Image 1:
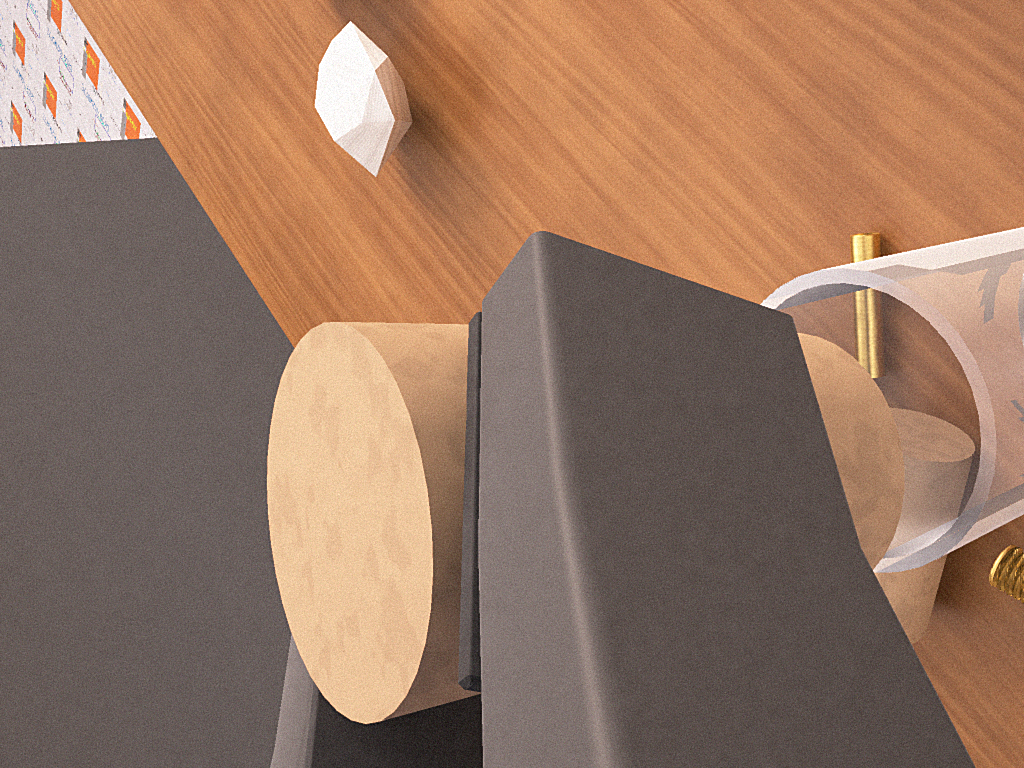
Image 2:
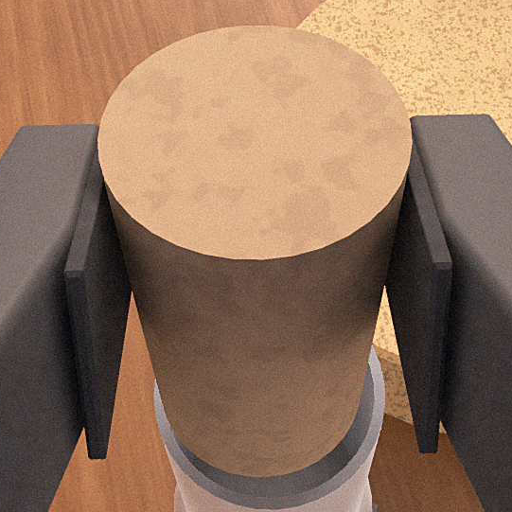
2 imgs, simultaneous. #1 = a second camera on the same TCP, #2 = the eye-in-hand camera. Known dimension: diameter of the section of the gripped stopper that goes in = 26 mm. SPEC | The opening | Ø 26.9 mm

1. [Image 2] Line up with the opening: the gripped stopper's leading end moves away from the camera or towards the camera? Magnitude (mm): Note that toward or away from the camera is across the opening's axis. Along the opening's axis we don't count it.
away, 1.8 mm

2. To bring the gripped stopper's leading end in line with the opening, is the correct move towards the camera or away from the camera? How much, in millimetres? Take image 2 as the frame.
away, 1.8 mm

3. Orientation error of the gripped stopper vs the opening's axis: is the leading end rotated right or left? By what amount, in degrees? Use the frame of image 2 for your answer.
left, 1 deg

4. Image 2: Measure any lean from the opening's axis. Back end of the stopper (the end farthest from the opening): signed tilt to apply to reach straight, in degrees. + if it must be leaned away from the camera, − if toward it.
-9°

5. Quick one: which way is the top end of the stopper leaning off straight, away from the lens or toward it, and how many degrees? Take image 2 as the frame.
Away from the lens, 9°

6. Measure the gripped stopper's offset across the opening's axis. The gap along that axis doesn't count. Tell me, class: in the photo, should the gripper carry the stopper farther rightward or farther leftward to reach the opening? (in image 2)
It should carry it farther rightward.

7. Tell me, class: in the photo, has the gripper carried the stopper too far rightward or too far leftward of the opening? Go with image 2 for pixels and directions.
It has carried it too far leftward.

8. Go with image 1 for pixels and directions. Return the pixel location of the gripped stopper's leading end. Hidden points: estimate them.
[794, 464]

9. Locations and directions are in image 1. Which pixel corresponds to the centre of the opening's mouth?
[847, 422]

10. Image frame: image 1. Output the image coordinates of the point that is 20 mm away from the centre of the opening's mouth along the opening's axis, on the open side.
[706, 472]

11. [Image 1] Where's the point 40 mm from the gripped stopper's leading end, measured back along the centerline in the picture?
[401, 512]

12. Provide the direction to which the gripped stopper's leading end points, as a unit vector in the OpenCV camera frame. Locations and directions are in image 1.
[0.84, -0.05, 0.54]

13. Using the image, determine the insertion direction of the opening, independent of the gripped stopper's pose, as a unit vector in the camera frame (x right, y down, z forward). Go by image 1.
[0.78, -0.19, 0.59]

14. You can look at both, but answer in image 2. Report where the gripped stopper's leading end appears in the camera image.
[260, 381]

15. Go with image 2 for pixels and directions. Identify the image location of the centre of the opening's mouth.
[268, 390]

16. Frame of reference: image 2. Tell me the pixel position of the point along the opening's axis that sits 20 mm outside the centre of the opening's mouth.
[266, 332]

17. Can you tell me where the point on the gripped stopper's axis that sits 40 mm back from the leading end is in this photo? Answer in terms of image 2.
[254, 167]

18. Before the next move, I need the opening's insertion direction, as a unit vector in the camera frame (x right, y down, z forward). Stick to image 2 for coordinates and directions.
[0.04, 0.52, 0.85]

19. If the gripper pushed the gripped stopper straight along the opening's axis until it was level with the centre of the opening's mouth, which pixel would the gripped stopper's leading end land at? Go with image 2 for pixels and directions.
[261, 404]

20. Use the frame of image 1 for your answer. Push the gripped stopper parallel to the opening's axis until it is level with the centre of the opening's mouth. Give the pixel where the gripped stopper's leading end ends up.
[851, 443]
